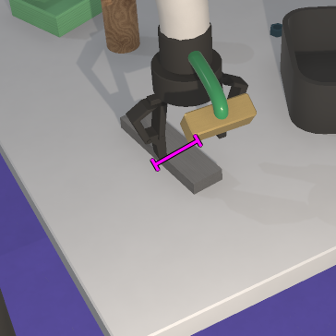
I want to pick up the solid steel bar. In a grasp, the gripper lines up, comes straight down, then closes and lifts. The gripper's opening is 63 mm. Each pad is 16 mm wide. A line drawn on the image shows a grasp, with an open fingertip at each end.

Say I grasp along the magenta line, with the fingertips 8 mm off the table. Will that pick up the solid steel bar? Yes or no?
Yes
